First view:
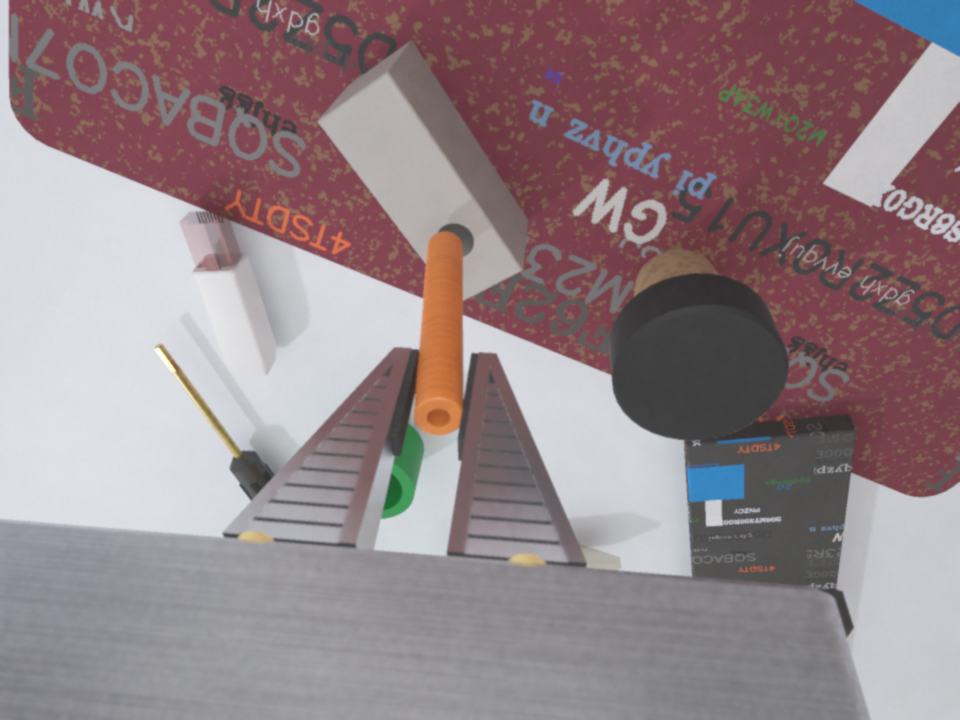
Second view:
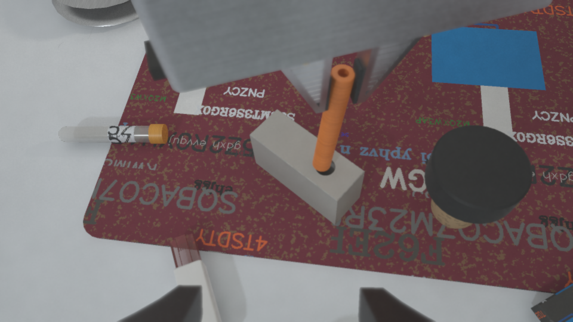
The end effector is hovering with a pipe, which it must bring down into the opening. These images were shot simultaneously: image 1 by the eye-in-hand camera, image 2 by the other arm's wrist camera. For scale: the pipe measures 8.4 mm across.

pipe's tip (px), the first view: (445, 247)
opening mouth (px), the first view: (454, 241)
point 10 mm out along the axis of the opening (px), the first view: (449, 260)
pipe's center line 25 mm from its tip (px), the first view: (443, 303)
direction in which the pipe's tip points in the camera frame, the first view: [-0.02, -0.59, 0.80]
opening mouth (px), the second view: (325, 166)
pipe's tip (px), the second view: (321, 163)
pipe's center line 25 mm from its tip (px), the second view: (328, 132)
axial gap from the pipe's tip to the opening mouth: 0.0038 m
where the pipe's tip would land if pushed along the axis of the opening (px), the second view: (321, 167)
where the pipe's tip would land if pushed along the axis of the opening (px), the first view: (447, 240)

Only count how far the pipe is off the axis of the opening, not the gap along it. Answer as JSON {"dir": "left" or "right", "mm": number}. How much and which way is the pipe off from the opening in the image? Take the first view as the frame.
{"dir": "left", "mm": 1.8}

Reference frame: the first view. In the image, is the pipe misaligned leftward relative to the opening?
Yes

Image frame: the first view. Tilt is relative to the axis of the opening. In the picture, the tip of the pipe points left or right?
left

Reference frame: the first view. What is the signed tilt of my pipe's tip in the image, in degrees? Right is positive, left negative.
-7°

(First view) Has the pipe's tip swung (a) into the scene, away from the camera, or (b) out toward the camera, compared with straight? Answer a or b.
a

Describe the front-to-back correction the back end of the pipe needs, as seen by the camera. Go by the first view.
Leaning away from the camera

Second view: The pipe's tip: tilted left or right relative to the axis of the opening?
left

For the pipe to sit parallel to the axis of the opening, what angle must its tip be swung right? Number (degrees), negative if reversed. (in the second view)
+6
